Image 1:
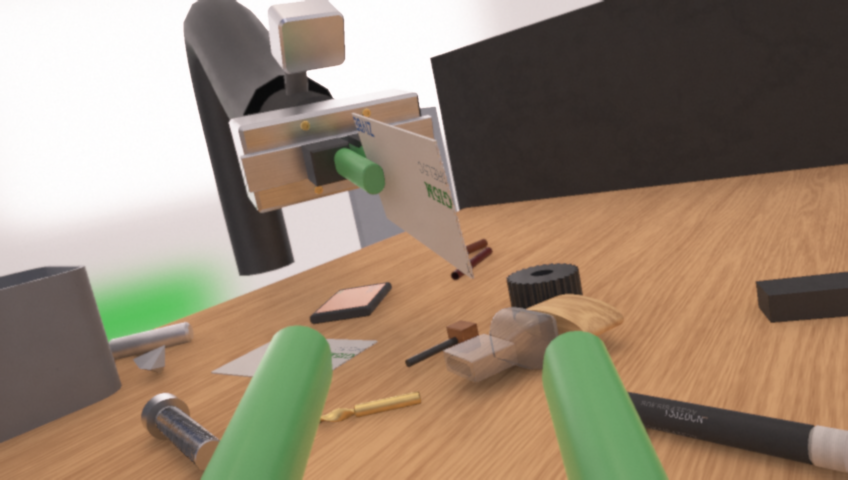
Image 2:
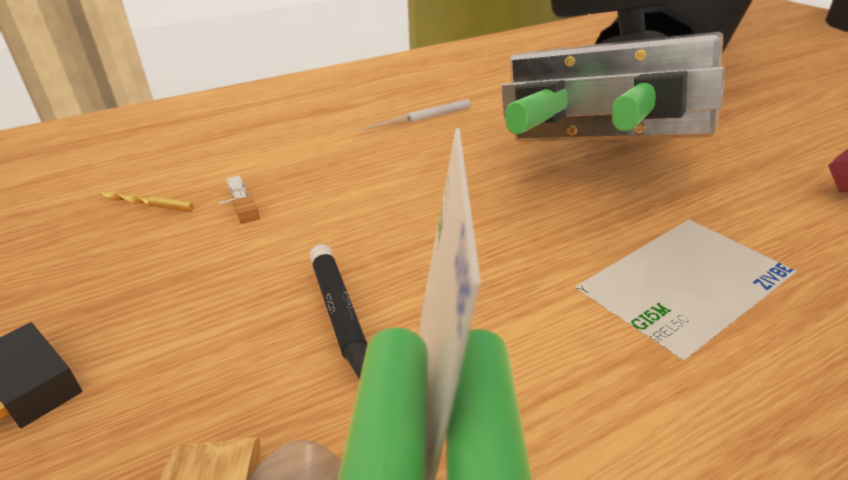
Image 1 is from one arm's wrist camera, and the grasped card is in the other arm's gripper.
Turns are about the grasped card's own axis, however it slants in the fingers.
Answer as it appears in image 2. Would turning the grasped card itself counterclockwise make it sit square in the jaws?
Yes
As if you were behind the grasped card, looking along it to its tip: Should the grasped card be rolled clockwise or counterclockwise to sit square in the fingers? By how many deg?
Counterclockwise, 9.2°
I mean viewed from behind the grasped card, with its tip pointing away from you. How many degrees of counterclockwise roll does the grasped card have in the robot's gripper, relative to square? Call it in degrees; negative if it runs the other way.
-9.2
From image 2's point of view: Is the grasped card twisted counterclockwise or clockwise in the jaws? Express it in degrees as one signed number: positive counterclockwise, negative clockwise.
-9.2
